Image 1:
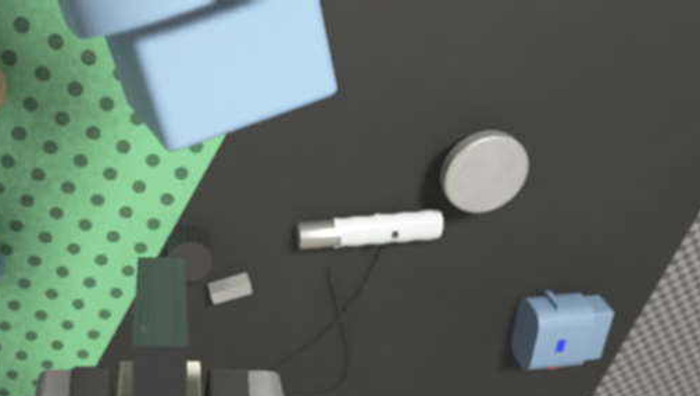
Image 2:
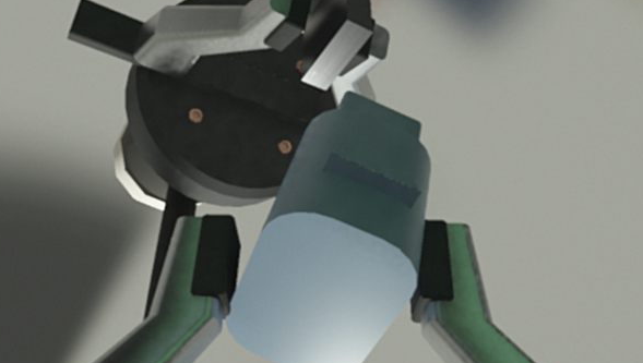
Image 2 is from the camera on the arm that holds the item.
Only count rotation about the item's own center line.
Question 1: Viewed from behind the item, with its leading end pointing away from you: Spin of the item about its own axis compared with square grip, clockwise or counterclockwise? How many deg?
Clockwise, 19°
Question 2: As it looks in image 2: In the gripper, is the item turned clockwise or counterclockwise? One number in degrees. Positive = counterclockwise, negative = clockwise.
-19
